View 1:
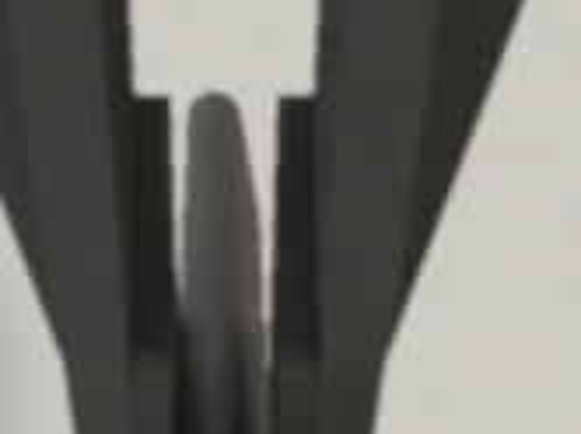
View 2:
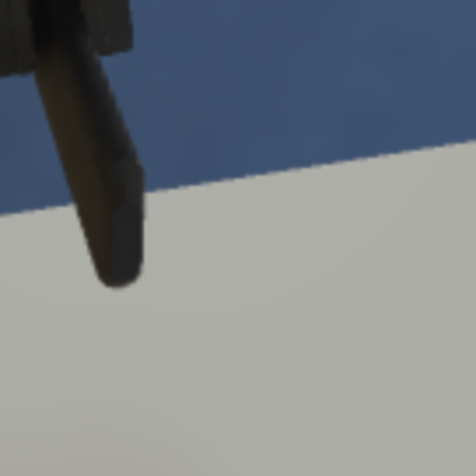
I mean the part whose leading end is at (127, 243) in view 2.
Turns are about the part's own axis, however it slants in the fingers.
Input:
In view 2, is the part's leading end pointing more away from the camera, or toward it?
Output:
Toward
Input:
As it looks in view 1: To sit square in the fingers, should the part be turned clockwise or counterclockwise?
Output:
Clockwise
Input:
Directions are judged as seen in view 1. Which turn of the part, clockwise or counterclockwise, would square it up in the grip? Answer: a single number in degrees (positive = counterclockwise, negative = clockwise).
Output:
-10
